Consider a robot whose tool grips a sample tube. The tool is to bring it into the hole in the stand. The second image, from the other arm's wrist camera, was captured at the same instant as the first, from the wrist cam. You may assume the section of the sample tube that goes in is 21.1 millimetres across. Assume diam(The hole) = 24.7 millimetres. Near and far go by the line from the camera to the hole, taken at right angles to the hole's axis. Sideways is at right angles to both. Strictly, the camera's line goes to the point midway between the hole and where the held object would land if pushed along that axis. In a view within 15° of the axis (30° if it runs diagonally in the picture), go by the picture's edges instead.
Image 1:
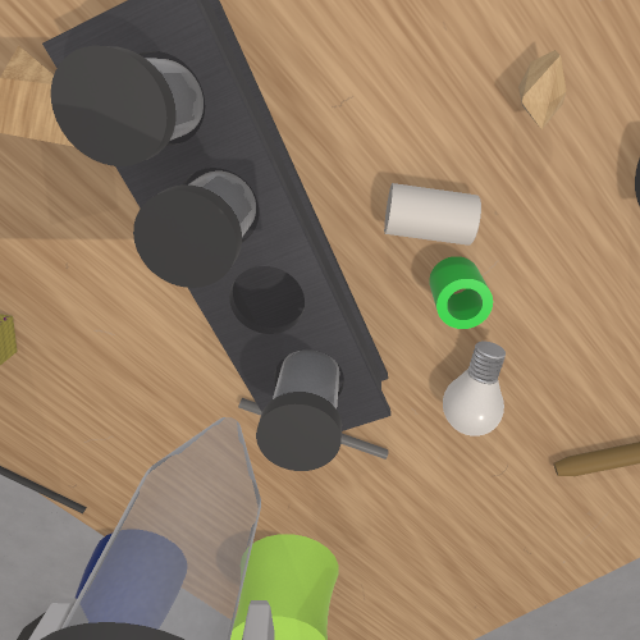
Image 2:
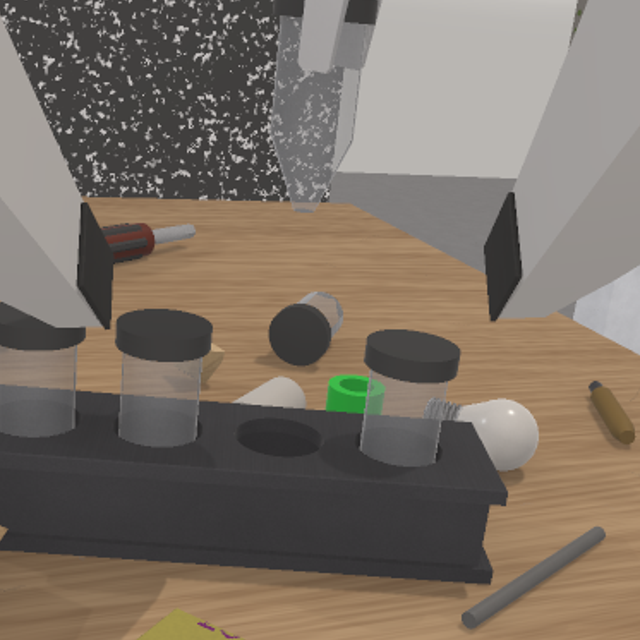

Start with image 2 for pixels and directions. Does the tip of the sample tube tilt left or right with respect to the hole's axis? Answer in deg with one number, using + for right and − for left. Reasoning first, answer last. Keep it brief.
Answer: Tip at (303, 210)
30 mm back along its center line: (316, 93)
If it were straight, that would be at (316, 93)
The difference has a component of 0.3 px left
At about 4.0 px/mm, that's 0.3 / 4.0 = 0.1 mm
Its tail end leans asin(0.1 / 30) = 0° that way
So: 0
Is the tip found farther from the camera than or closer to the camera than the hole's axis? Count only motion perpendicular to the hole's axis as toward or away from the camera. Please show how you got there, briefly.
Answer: Image 2: tip at (303, 210), hole at (279, 436)
Image 1: tip at (228, 427), hole at (267, 301)
Let g be the gap along the axis, d the offset away from image 2's camera, and s the offset to the right in image 2
s ≈ 0.0 mm
In image 2 it looks 58.5 mm out along the axis: 0.91 g + 0.42 d = 58.5
In image 1 it looks 27.5 mm out along the axis: 0.47 g - 0.59 d + 0.65 s = 27.5
Solving: g = 62.7 mm, d = 3.4 mm
So: Farther
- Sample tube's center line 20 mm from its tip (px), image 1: (199, 504)
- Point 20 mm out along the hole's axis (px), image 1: (254, 331)
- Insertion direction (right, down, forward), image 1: [0.01, -0.40, 0.91]
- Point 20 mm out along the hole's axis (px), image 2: (286, 369)
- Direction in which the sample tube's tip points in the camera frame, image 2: [-0.10, 0.95, 0.30]
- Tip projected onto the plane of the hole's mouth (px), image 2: (279, 431)
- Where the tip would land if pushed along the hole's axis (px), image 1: (277, 298)
